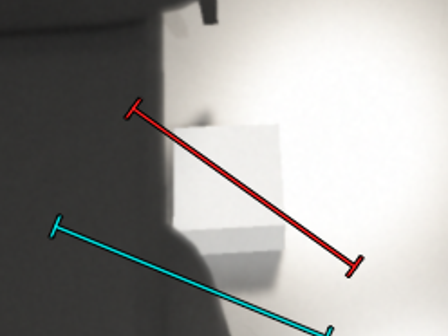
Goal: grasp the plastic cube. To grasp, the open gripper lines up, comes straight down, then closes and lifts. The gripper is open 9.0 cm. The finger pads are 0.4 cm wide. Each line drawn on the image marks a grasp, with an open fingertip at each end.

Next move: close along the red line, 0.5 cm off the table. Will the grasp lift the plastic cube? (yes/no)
no
